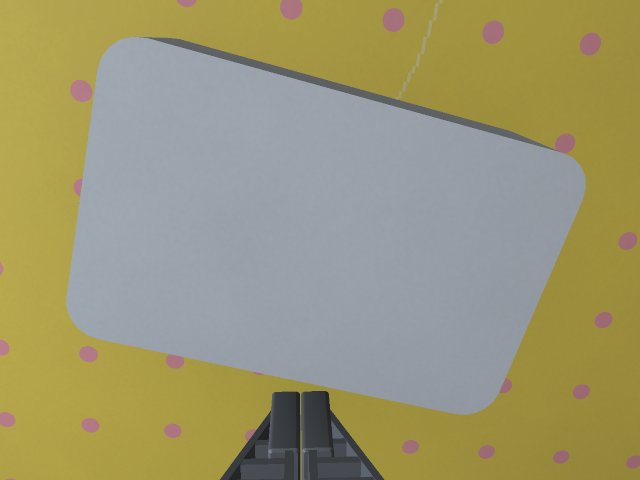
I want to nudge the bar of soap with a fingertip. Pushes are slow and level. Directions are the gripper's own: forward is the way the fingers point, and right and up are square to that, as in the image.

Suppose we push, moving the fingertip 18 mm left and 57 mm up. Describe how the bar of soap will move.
It slides, and turns clockwise by about 25° (seen from above).

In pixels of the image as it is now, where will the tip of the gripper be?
[202, 173]

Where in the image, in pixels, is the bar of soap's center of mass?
[318, 228]

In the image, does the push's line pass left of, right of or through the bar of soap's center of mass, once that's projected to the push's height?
Left of it
